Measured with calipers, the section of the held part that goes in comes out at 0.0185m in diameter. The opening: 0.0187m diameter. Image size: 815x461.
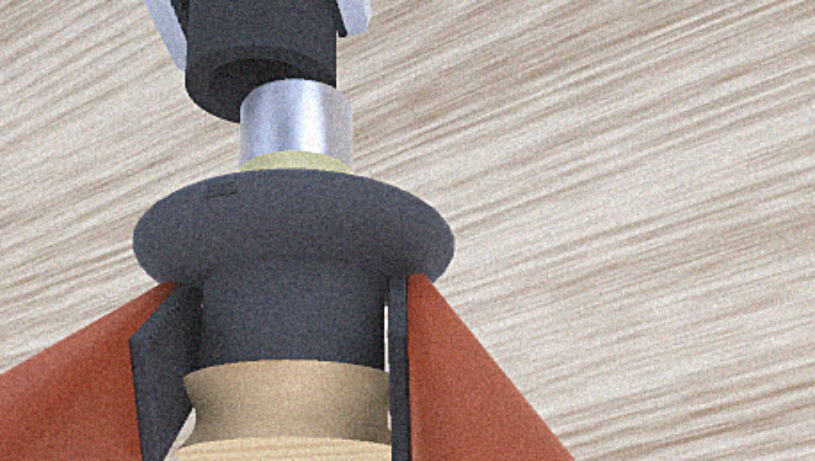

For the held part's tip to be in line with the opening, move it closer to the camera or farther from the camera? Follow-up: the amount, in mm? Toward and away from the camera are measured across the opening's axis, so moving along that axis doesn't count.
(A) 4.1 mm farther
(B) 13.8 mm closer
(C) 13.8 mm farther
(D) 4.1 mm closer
A

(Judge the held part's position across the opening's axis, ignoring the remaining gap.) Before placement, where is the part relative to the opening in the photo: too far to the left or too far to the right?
It's too far to the right.

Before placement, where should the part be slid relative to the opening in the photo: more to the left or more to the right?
It should be slid more to the left.

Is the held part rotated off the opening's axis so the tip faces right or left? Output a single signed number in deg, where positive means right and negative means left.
0
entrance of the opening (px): (261, 88)
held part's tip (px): (296, 108)
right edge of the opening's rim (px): (315, 90)
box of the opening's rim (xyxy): [206, 58, 315, 116]
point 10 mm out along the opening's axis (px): (259, 140)
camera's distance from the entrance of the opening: 15.6 cm
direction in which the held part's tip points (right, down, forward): [0.00, -0.94, 0.34]
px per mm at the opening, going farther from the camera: 3.1
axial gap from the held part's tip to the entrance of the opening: 5.9 mm
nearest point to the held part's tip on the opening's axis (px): (260, 119)
